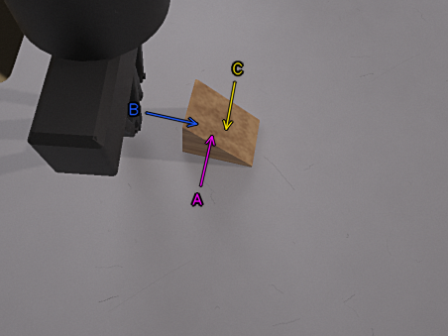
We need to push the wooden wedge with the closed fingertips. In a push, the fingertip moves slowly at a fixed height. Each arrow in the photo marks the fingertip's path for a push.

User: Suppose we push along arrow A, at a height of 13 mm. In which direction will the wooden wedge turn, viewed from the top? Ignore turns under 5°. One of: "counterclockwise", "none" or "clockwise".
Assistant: none
